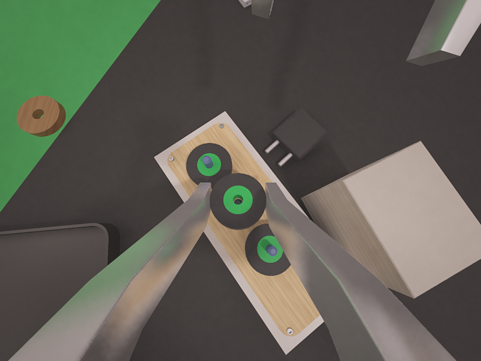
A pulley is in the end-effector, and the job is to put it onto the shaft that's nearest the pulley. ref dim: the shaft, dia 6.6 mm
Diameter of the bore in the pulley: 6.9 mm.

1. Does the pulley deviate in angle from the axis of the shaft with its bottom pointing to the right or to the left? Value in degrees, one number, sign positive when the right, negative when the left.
+0.3
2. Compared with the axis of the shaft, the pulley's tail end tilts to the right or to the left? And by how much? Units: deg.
Left, 0.3°
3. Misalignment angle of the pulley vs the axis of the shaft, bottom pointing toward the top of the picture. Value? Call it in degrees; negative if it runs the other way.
-6.6
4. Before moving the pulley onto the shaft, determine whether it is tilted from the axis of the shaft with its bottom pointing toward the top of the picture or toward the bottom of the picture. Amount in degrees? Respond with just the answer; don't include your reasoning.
Down, 6.6°
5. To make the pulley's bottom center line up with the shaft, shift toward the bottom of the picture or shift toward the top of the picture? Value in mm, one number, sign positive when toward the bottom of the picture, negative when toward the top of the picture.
0.0
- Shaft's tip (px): (238, 203)
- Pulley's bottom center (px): (238, 202)
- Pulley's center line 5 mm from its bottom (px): (238, 201)
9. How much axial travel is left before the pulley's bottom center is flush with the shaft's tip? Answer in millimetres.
Can't tell exactly from nearly end-on: probably 0 to 11 mm. A side view would help.
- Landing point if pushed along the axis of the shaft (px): (238, 203)
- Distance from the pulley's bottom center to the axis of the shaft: 0.0 mm
